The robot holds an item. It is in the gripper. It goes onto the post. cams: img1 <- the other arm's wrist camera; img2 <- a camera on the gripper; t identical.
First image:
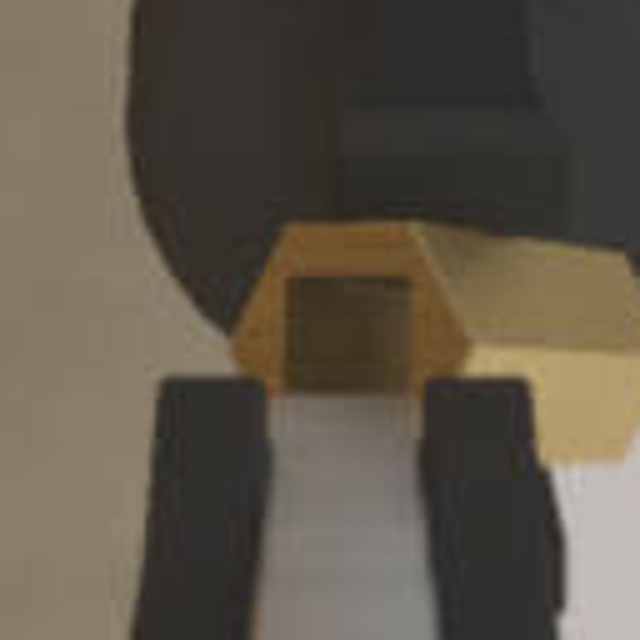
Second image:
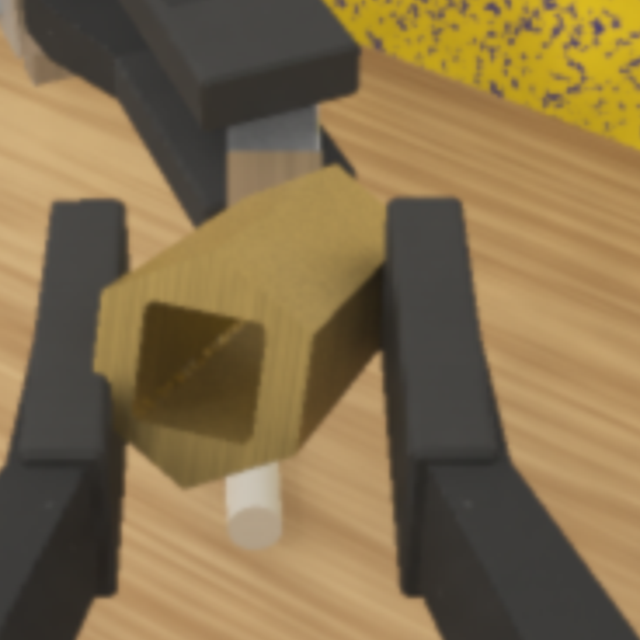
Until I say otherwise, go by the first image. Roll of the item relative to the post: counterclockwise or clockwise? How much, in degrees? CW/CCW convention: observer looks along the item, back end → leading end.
4° clockwise
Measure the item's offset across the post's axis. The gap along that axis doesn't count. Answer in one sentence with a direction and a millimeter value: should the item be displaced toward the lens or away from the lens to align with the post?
It should be displaced 4.6 mm away from the lens.
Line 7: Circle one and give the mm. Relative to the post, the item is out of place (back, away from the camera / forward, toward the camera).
Forward, toward the camera, 4.6 mm
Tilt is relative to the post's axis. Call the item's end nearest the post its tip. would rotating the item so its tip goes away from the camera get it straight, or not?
yes
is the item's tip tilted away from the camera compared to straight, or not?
no
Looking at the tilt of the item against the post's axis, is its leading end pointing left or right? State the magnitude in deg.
27° left
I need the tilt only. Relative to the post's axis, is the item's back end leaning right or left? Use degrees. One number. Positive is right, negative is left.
+27
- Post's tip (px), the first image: [344, 465]
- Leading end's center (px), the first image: [346, 346]
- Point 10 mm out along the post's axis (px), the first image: [344, 417]
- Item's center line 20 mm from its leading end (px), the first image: [467, 353]
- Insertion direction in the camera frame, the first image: [0.00, 0.31, -0.95]
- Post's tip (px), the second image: [274, 187]
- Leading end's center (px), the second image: [322, 260]
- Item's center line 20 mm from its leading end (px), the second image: [267, 310]
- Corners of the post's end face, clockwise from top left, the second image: [227, 151], [321, 150], [319, 222], [228, 223]
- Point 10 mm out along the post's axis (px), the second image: [275, 251]
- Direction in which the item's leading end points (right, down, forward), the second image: [0.29, -0.21, 0.93]
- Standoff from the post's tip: 11.6 mm
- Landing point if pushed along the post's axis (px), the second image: [318, 186]
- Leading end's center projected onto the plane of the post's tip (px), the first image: [346, 397]
